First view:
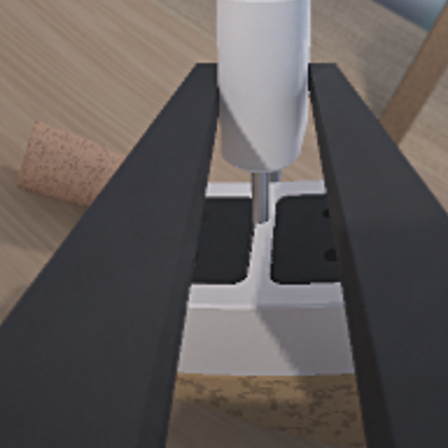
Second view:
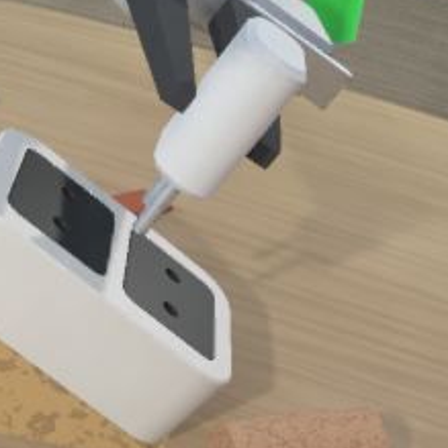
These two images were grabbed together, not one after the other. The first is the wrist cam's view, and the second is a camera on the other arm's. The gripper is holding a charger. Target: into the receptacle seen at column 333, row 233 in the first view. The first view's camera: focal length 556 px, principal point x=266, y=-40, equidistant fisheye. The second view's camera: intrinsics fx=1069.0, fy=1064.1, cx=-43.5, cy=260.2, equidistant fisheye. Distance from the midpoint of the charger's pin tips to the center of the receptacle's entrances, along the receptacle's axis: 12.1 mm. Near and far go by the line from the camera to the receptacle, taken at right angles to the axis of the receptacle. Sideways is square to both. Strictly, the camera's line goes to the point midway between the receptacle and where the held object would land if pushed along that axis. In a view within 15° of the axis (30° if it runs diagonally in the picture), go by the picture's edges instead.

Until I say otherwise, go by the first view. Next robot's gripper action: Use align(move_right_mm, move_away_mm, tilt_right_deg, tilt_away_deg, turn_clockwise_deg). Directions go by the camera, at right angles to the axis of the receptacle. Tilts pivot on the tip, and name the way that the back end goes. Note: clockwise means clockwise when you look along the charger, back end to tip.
align(16.9, -1.4, -5, 0, -6)
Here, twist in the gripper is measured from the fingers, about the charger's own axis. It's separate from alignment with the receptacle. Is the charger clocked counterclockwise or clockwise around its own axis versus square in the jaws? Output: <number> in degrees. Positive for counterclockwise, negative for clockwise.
-10
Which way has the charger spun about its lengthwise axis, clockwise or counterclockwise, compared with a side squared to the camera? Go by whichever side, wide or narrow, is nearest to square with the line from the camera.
clockwise
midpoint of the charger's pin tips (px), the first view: x=267, y=199
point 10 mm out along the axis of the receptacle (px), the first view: x=332, y=203
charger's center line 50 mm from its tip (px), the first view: x=267, y=16
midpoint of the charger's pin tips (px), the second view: x=142, y=217
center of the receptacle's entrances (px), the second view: x=65, y=208
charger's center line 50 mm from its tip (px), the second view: x=257, y=73
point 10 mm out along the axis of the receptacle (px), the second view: x=88, y=183
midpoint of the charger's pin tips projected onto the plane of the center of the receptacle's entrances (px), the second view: x=113, y=247
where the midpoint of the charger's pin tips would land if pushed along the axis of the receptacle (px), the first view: x=270, y=234
